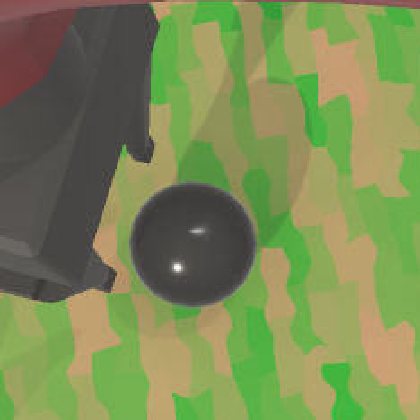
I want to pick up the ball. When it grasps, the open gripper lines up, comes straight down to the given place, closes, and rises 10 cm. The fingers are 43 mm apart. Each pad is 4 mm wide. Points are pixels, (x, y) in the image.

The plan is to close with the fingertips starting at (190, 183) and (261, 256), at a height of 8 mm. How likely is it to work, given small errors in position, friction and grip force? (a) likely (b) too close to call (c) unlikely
c
